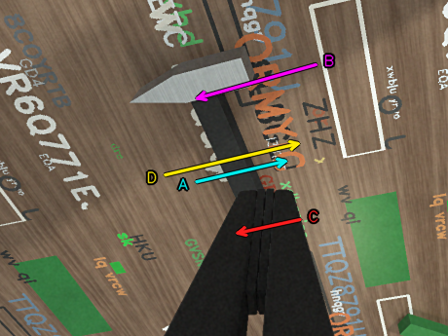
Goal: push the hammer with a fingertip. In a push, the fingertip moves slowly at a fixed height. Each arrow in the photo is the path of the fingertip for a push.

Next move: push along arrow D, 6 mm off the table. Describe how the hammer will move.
It slides, and turns counterclockwise by about 45° (seen from above).

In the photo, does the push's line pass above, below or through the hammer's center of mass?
Below it

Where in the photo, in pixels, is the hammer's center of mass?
[207, 91]

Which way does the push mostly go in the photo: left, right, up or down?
right

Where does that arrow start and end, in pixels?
From [165, 175] to [298, 143]
